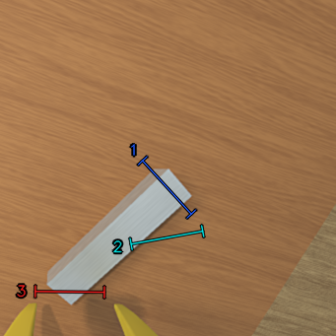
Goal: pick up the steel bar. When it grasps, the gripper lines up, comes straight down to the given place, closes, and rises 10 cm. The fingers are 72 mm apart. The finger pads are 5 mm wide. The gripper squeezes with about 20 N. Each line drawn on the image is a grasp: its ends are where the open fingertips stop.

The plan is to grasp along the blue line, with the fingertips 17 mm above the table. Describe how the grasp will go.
It swings in the fingers, since they grip too far from its center of mass.
